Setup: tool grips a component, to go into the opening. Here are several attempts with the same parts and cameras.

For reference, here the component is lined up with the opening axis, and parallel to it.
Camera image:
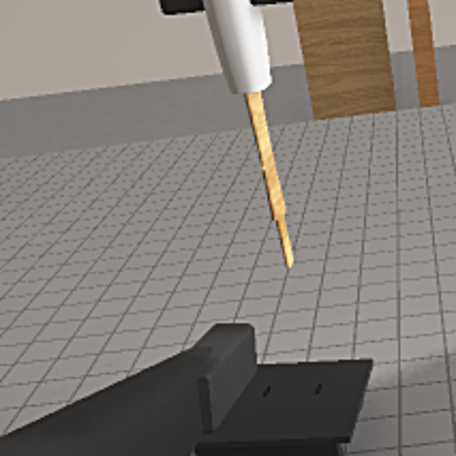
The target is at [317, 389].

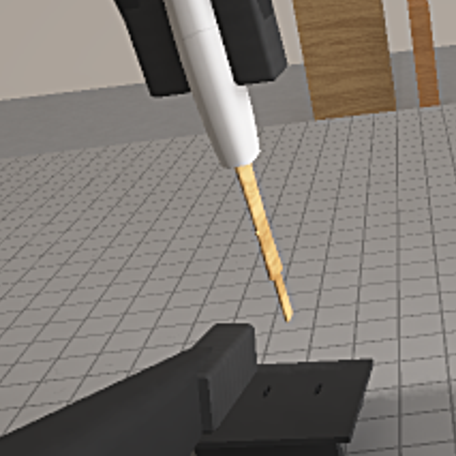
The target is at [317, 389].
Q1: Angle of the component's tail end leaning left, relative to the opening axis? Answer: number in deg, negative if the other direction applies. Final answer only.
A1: 3

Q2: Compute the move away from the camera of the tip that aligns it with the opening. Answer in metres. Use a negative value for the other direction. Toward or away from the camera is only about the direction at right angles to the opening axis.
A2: -0.0009

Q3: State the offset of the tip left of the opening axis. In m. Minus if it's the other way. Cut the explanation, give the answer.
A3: 0.0025

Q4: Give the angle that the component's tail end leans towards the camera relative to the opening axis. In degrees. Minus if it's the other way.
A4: 2

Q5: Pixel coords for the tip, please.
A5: [289, 317]

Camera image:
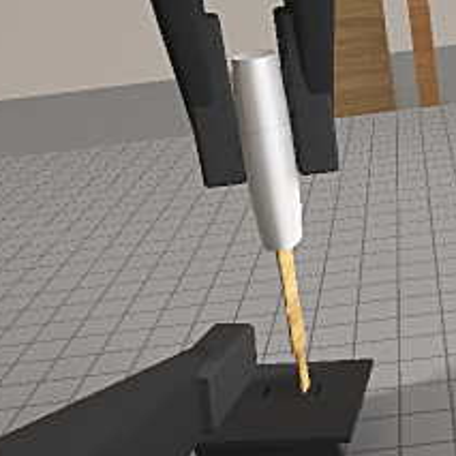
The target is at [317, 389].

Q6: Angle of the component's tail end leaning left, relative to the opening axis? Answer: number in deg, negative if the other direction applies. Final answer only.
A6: -3

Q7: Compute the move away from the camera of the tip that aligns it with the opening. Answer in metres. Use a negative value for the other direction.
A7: -0.0011

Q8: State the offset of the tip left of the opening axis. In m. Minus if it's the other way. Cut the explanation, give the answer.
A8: 0.0025

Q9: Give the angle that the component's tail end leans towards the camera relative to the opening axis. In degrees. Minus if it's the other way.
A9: 1

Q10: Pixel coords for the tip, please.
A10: [305, 388]

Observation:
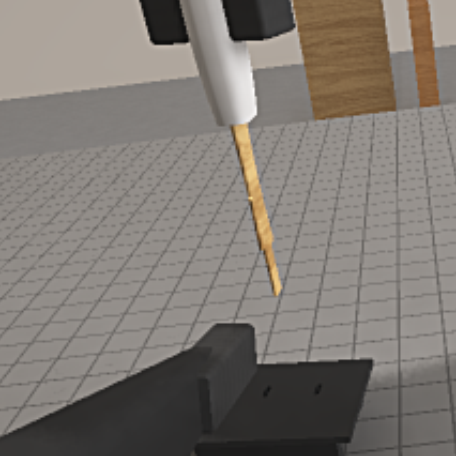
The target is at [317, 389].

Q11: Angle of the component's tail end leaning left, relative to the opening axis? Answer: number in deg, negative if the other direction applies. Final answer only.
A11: 0

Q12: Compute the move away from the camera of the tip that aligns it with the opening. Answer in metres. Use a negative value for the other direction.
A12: 0.0019

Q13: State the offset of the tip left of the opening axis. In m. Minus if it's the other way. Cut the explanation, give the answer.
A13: 0.0036

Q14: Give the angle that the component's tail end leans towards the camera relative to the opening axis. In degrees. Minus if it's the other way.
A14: 0

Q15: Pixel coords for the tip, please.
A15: [277, 292]

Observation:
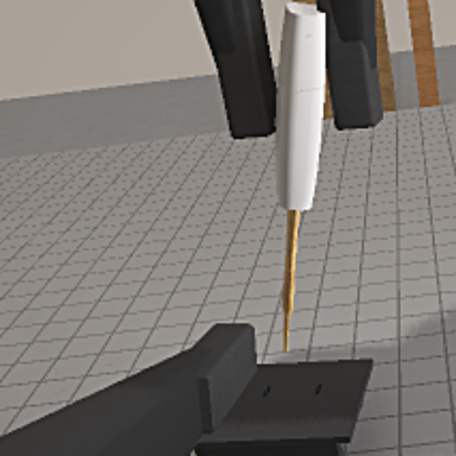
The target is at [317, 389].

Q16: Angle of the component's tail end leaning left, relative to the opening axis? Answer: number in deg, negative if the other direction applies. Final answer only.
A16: -14

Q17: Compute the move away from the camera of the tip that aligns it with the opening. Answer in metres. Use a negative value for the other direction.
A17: -0.0053

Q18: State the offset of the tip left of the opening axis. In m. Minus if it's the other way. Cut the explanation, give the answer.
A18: 0.0048

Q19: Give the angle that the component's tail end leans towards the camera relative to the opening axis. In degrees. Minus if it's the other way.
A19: 8

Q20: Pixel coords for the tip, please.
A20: [284, 346]

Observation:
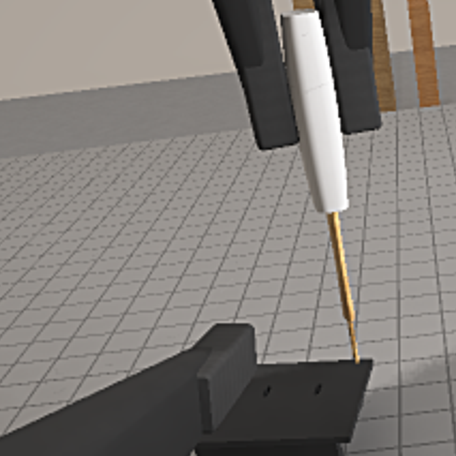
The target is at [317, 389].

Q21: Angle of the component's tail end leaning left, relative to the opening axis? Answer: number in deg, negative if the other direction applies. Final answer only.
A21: -1

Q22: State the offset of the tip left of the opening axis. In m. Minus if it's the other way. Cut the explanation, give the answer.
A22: -0.0092

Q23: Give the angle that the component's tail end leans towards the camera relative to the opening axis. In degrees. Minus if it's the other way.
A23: -1

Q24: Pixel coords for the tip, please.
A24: [355, 358]

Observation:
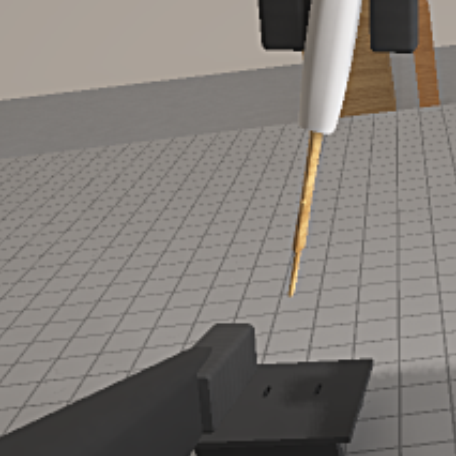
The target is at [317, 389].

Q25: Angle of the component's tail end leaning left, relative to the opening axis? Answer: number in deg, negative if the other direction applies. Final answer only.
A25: -19

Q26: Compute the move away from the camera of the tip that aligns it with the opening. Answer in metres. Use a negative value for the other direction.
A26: 0.0010

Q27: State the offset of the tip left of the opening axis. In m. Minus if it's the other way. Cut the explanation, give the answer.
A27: 0.0010

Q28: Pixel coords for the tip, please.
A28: [291, 293]

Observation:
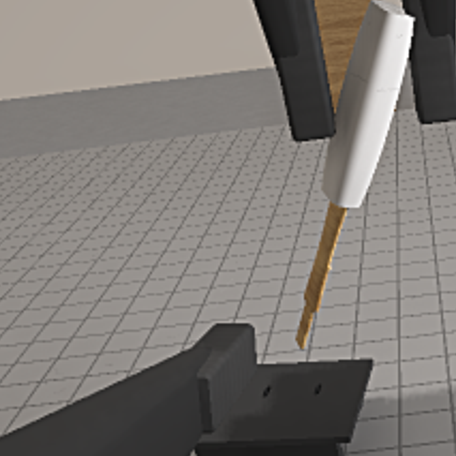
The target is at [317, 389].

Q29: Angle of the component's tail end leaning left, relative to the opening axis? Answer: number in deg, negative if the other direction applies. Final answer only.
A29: -23

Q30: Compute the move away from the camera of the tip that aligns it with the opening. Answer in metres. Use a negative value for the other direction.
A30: -0.0005

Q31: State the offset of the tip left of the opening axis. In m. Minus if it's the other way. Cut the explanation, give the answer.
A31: 0.0016

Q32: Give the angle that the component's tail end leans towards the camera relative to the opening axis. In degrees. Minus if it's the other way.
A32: 8

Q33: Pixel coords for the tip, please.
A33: [299, 344]
